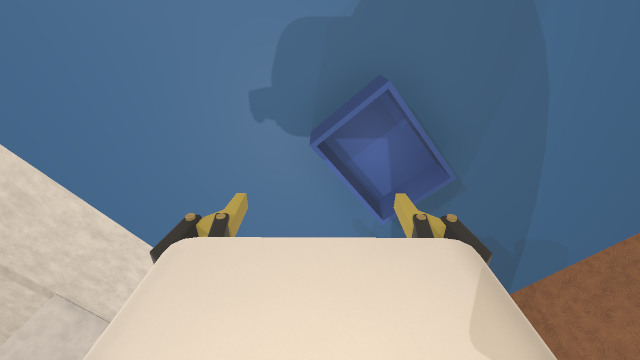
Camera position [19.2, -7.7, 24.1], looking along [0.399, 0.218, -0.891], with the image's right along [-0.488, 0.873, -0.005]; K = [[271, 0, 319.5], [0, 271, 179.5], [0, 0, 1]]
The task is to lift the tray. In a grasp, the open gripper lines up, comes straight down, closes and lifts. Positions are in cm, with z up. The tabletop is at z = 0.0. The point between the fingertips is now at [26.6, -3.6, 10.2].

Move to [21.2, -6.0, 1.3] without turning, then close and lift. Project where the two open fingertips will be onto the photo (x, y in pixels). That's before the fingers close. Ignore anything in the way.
[272, 78] and [383, 78]

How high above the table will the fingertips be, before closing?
1.3 cm

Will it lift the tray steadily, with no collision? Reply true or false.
false

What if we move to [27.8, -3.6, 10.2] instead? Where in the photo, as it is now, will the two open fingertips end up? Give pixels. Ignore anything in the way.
[239, 214] and [383, 215]

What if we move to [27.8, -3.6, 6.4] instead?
[253, 185] and [372, 186]
